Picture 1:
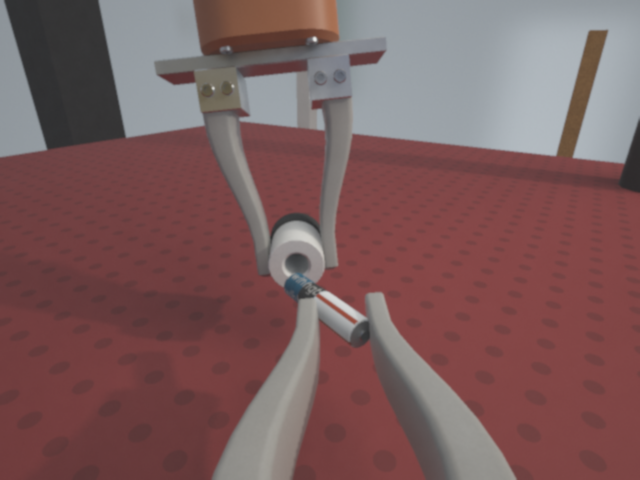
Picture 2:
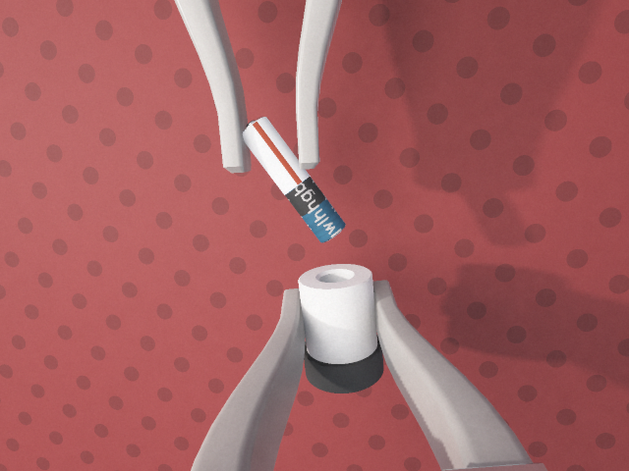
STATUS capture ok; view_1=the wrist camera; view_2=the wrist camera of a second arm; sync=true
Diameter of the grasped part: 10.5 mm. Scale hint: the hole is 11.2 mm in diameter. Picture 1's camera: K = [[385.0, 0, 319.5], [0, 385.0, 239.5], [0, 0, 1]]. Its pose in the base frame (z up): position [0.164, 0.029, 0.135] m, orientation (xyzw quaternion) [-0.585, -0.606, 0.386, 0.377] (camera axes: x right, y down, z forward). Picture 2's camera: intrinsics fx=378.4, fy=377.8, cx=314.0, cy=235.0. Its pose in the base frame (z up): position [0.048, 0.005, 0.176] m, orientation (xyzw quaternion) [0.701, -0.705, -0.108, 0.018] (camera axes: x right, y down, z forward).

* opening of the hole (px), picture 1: (296, 265)
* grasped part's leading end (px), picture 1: (294, 284)
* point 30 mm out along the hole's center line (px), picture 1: (296, 298)
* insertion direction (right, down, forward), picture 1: [-0.05, -0.35, 0.93]
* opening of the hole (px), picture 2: (334, 275)
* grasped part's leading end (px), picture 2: (333, 234)
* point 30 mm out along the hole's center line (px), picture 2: (326, 188)
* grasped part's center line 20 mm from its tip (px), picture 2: (298, 186)
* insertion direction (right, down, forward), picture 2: [0.11, 0.97, 0.23]
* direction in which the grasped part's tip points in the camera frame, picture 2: [0.60, 0.79, 0.14]
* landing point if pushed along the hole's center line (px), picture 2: (337, 273)
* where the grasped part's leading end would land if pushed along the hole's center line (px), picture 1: (294, 269)
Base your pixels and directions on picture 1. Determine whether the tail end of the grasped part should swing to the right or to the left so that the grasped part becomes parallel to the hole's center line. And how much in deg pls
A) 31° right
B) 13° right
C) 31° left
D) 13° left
C
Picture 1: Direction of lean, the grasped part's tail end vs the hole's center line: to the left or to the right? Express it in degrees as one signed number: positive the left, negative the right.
-31
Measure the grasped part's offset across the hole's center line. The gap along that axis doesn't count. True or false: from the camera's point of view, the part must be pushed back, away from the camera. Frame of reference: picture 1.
False
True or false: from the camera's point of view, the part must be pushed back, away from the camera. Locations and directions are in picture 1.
False
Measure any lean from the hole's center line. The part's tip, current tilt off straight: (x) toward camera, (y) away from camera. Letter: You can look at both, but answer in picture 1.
y
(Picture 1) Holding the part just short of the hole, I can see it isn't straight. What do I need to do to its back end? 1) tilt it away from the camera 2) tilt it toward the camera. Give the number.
1
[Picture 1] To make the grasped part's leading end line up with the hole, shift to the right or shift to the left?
right
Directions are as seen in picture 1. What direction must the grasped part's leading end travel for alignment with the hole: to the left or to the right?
right
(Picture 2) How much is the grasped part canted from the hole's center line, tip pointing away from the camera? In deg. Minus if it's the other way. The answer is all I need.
-2
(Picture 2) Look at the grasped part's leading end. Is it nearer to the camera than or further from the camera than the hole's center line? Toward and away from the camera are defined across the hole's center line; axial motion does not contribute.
further
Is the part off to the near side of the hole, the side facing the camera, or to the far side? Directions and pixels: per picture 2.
far
